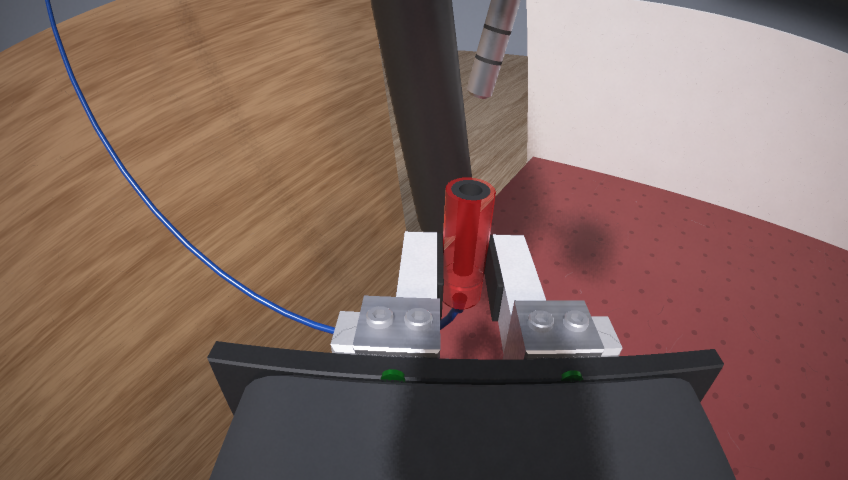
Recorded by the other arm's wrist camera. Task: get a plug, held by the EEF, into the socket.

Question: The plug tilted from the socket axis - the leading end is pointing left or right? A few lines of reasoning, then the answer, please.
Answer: Leading end at [478, 95]
20 mm back along its center line: [501, 16]
If it were straight, that would be at [483, 13]
The difference has a component of 17.4 px right
At about 4.47 px/mm, that's 17.4 / 4.47 = 3.9 mm
Its back end leans asin(3.9 / 20) = 11° that way, so its leading end points left
So: left
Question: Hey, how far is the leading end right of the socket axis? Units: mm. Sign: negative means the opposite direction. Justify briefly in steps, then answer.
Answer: Leading end at [478, 95], socket at [470, 189]
Gap along the axis ≈ 28.9 mm
Pushed straight in, it lands at [469, 196]
Its miss has a component of 0.7 px left
Scale that way ≈ 3.61 px/mm
Offset = 0.7 / 3.61 = 0.2 mm
So: -0.2
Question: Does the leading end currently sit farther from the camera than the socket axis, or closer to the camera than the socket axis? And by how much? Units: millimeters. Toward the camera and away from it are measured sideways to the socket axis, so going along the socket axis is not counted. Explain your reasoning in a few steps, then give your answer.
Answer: Leading end at [478, 95], socket at [470, 189]
Gap along the axis ≈ 28.9 mm
Pushed straight in, it lands at [469, 196]
Its miss has a component of 6.9 px closer to the camera
Scale that way ≈ 1.86 px/mm
Offset = 6.9 / 1.86 = 3.7 mm
So: closer, 3.7 mm
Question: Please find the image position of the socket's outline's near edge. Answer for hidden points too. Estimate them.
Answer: [470, 195]
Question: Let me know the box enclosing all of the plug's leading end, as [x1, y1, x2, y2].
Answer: [469, 91, 487, 98]
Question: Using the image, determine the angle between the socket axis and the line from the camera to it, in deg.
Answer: 59 deg
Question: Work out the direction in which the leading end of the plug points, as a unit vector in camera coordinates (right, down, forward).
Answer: [-0.21, 0.76, 0.61]
